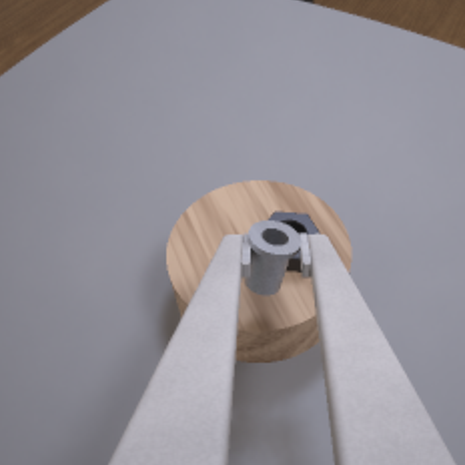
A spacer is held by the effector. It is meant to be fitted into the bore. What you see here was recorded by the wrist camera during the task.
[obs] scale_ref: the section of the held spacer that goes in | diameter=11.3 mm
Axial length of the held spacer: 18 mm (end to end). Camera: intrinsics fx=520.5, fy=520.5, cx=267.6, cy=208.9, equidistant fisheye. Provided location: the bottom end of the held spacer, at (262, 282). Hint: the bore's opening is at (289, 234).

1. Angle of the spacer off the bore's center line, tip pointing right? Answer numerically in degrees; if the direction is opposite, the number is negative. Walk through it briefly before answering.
Tip at (262, 282)
10 mm back along its center line: (269, 257)
If it were straight, that would be at (262, 263)
The difference has a component of 6.9 px right
At about 3.46 px/mm, that's 6.9 / 3.46 = 2.0 mm
Its upper end leans asin(2.0 / 10) = 12° that way, so its tip points left
Answer: -12
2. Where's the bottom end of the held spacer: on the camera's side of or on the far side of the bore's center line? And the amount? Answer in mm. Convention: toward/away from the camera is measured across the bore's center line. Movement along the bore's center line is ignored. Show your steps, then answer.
Tip at (262, 282), bore at (289, 234)
Gap along the axis ≈ 7.4 mm
Pushed straight in, it lands at (263, 294)
Its miss has a component of 61.2 px towards the camera
Scale that way ≈ 2.51 px/mm
Offset = 61.2 / 2.51 = 24.4 mm
Answer: 24.4 mm to the camera's side
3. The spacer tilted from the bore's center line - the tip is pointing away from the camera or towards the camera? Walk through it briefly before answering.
Tip at (262, 282)
10 mm back along its center line: (269, 257)
If it were straight, that would be at (262, 263)
The difference has a component of 7.1 px away from the camera
At about 2.84 px/mm, that's 7.1 / 2.84 = 2.5 mm
Its upper end leans asin(2.5 / 10) = 14° that way, so its tip points towards the camera
Answer: towards
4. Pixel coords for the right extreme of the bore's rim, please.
(306, 234)
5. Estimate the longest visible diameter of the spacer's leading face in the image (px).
37
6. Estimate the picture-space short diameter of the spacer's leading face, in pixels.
25
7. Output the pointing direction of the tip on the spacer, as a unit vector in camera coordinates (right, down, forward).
[-0.20, 0.80, 0.56]
